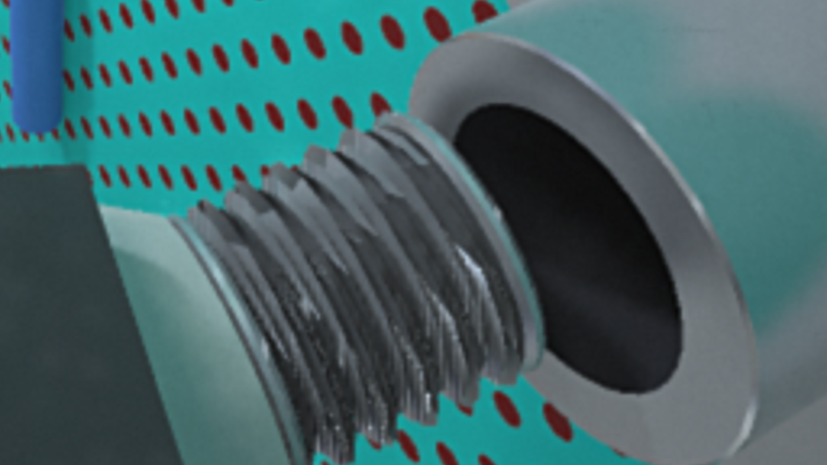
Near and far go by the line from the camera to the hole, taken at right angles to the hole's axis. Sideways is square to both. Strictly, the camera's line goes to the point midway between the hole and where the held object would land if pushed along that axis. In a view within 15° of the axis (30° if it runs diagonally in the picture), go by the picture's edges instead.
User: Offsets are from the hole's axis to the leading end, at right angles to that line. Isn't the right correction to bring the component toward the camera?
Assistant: Yes
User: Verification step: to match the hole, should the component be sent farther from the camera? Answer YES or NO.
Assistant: NO
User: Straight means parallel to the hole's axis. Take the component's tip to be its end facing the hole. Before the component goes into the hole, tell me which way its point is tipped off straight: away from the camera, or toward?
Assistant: Toward
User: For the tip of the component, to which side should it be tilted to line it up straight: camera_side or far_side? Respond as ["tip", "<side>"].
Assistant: ["tip", "far_side"]
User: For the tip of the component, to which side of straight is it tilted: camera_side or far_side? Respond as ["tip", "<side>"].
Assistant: ["tip", "camera_side"]
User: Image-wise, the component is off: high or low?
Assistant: High
